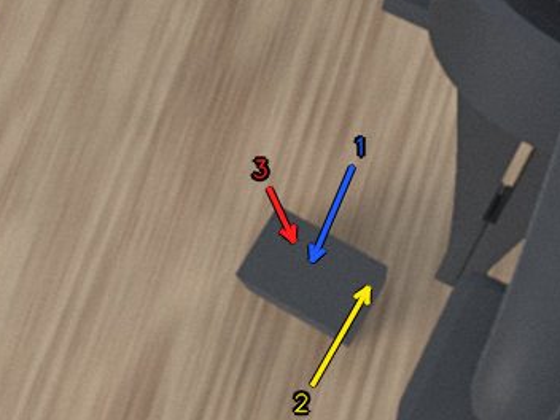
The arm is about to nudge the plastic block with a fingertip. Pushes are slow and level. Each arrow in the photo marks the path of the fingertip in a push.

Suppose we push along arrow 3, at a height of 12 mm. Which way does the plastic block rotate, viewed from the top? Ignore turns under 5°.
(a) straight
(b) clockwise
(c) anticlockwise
a
